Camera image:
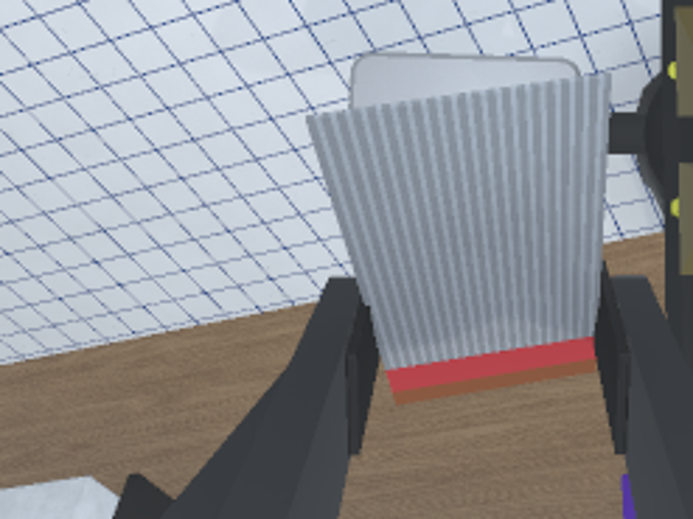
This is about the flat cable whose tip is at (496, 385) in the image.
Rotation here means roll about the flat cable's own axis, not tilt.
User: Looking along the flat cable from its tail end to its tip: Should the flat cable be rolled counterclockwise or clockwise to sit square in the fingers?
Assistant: clockwise

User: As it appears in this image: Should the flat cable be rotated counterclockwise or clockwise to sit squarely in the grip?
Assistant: clockwise
